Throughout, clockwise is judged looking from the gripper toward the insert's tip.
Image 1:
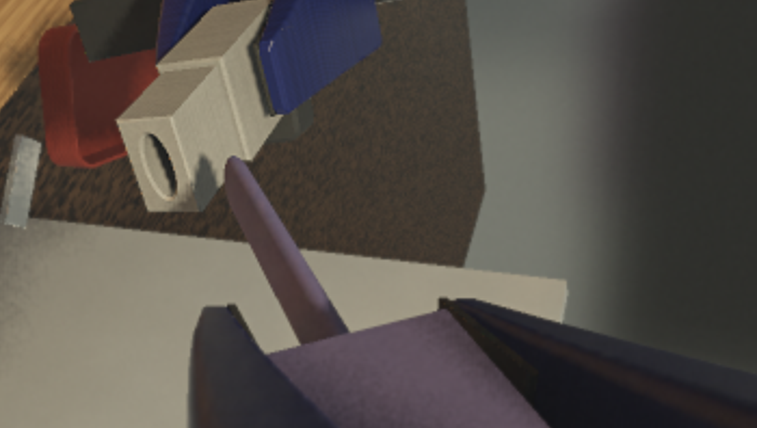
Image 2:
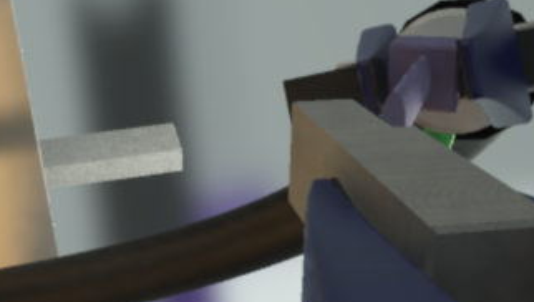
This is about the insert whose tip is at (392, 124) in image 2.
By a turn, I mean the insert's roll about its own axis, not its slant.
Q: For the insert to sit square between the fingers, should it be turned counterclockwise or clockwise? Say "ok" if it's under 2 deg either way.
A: Clockwise
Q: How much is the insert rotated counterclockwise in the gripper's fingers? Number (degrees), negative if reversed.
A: 16
